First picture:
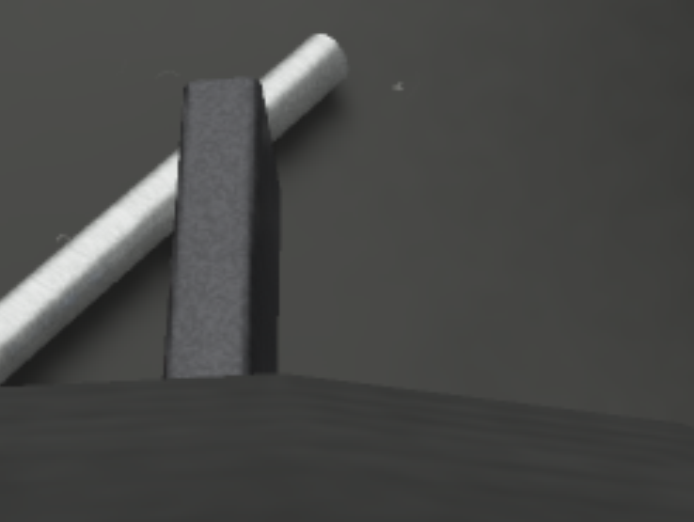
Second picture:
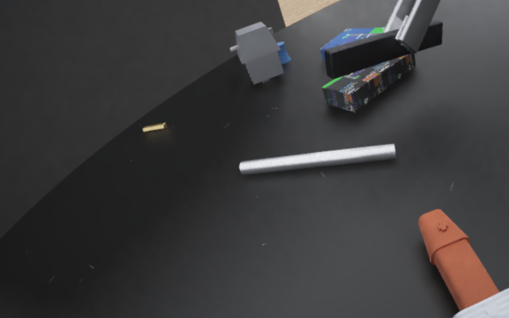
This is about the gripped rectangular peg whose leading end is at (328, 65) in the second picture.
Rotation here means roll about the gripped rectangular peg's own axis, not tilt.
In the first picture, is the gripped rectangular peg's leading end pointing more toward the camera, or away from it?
Away
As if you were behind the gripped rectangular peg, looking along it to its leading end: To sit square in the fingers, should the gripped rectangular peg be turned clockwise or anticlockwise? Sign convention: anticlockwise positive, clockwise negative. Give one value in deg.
-11
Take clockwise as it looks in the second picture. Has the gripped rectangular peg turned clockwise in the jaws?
Yes
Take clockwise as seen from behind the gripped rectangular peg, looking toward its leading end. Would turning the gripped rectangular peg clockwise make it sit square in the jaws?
Yes
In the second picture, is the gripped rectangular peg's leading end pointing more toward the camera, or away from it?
Toward
